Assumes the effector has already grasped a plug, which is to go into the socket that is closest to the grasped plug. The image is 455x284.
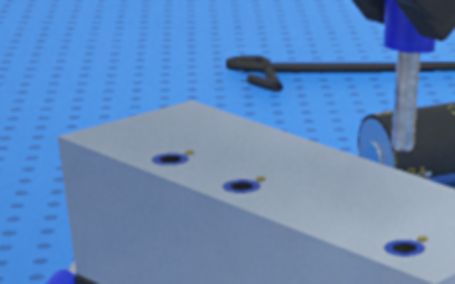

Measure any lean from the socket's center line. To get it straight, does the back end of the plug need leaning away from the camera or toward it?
Toward the camera
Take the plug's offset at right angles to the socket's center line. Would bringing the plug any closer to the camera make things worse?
Yes
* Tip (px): (402, 149)
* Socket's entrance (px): (404, 248)
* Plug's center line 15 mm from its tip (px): (408, 65)
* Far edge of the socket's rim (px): (404, 242)
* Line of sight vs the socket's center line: 66°
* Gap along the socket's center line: 20.2 mm
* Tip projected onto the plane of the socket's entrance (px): (402, 251)
